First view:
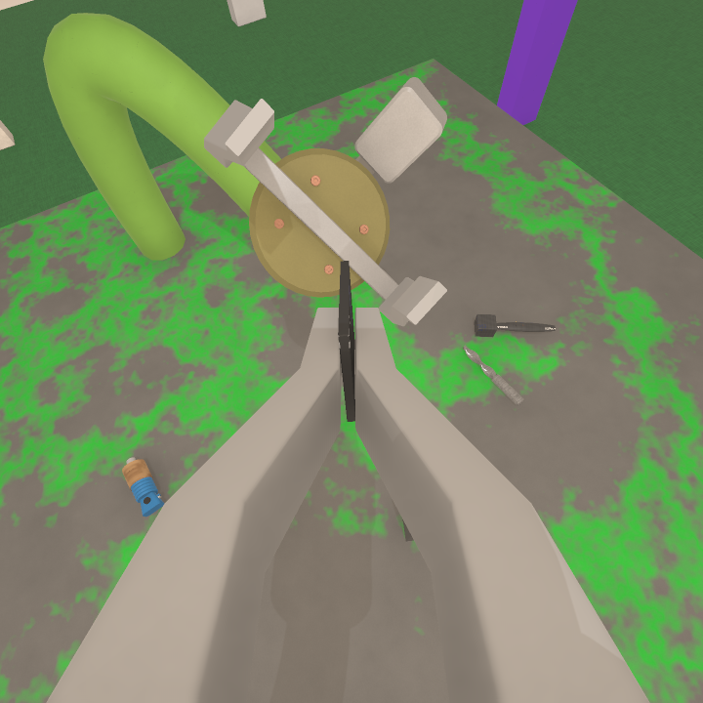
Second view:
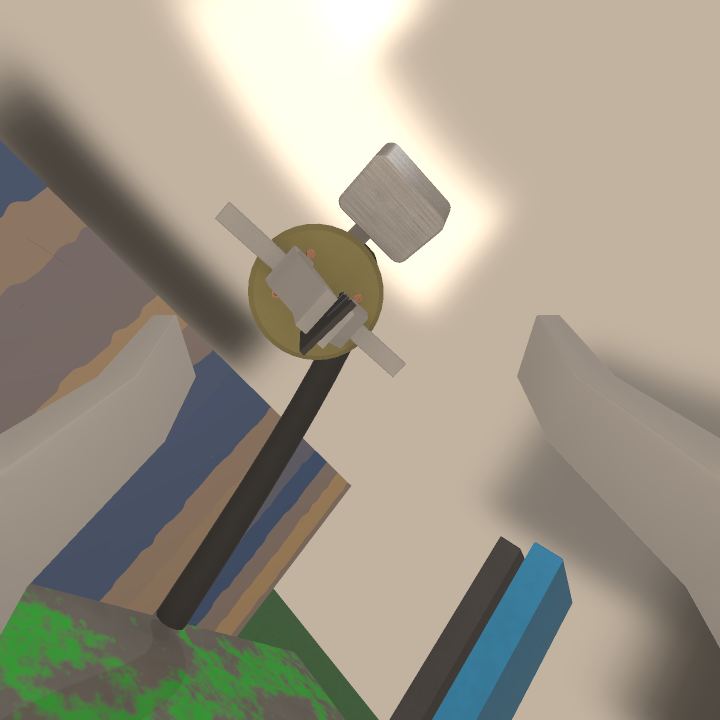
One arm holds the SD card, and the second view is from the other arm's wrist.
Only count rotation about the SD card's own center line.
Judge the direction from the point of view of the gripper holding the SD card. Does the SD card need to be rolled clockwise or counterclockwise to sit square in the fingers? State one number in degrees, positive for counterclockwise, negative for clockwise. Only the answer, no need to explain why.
-4
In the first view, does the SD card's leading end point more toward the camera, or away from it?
Away
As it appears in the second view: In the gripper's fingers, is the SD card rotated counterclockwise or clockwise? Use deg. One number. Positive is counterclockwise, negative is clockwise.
-4
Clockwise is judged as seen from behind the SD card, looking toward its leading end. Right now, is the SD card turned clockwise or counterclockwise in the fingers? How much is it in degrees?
Counterclockwise, 4°
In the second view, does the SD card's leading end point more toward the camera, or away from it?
Toward
